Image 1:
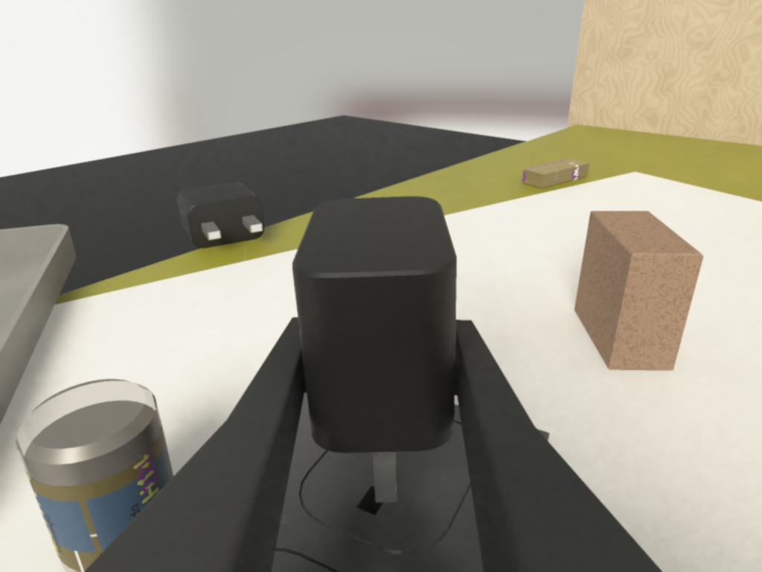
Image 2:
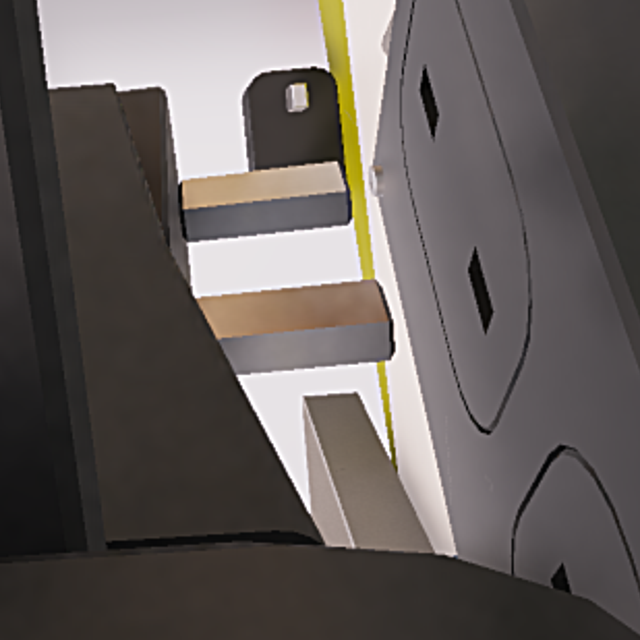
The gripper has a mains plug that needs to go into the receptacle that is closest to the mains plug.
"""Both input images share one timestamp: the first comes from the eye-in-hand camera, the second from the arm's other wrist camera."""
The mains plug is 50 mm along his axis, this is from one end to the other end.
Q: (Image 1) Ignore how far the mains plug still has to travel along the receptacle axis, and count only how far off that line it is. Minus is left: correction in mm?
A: 2.1 mm
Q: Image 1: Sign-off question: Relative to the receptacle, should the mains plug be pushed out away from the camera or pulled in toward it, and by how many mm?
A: Out away from the camera, 5.8 mm
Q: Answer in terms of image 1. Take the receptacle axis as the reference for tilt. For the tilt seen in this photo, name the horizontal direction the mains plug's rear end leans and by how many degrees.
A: Left, 2°
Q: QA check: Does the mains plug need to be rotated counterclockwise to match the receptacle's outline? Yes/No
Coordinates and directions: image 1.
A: No
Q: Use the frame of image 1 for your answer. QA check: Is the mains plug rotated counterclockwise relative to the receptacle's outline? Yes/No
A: Yes
